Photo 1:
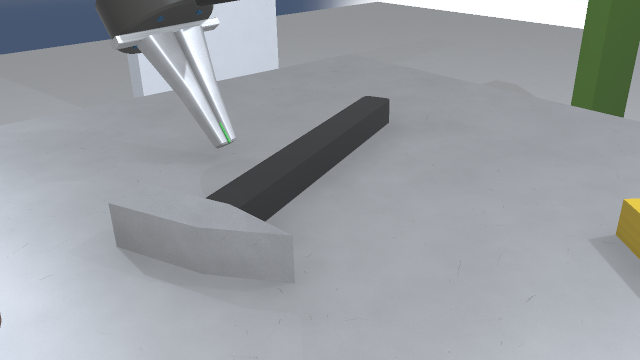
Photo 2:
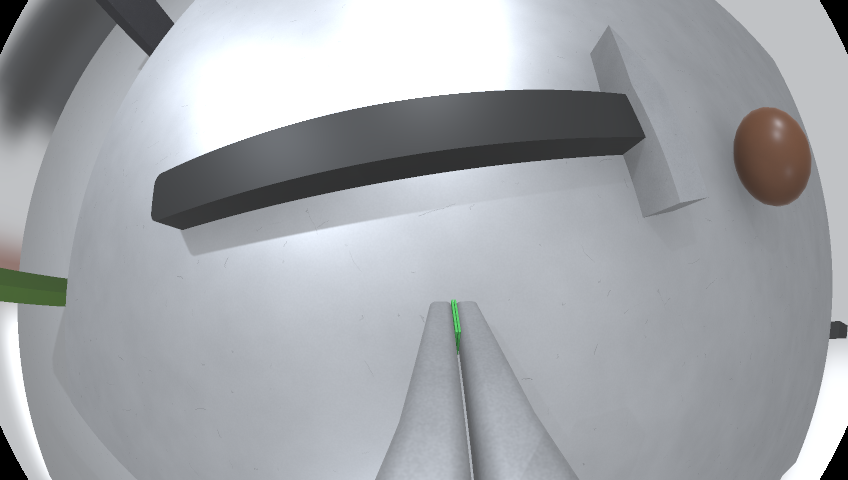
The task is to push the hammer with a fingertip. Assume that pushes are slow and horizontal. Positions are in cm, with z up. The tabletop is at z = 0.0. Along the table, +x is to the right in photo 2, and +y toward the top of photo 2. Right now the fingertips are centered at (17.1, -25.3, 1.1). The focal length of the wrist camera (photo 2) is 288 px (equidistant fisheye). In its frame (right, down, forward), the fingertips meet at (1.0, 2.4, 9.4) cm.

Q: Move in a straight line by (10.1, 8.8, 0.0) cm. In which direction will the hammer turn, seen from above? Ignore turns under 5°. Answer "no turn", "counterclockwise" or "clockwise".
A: no turn
